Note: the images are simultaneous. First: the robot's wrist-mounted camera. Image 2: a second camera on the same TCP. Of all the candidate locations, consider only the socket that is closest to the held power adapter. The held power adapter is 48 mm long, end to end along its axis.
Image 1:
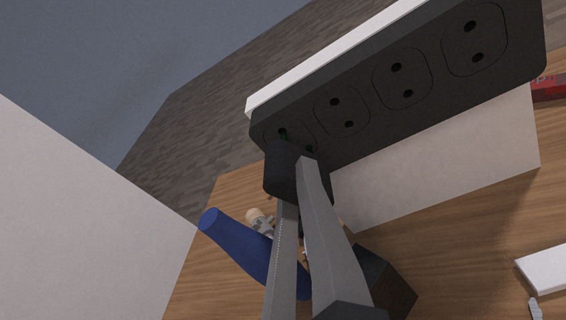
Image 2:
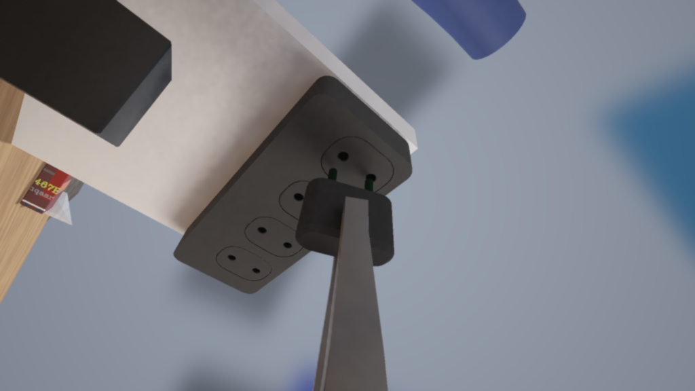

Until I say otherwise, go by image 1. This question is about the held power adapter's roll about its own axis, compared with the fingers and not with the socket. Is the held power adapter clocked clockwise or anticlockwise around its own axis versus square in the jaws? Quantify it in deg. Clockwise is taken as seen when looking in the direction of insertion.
clockwise, 8°

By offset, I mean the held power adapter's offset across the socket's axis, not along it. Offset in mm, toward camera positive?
2.4 mm

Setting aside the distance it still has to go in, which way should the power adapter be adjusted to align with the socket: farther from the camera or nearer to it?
Farther

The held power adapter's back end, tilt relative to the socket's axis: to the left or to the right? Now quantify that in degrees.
0°

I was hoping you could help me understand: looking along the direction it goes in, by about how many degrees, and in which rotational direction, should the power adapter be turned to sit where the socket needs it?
24° clockwise

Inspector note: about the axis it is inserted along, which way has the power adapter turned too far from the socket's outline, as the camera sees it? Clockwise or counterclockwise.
counterclockwise

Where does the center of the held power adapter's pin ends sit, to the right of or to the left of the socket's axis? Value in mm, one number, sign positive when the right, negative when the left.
3.7

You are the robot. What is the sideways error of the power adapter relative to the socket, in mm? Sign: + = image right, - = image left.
+3.7 mm
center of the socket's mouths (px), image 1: [290, 141]
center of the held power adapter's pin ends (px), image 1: [296, 140]
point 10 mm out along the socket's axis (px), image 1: [290, 151]
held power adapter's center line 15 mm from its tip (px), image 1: [297, 156]
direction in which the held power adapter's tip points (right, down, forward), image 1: [0.00, -0.66, 0.75]
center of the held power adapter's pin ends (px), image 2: [351, 176]
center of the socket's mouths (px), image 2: [357, 167]
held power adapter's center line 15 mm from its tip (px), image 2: [349, 195]
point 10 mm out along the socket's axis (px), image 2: [356, 179]
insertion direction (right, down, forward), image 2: [0.06, -0.65, 0.76]
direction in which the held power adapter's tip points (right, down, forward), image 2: [0.06, -0.65, 0.76]
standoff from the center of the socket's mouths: 2.8 mm
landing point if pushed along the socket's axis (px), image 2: [351, 172]
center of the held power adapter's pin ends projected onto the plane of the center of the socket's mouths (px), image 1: [296, 138]
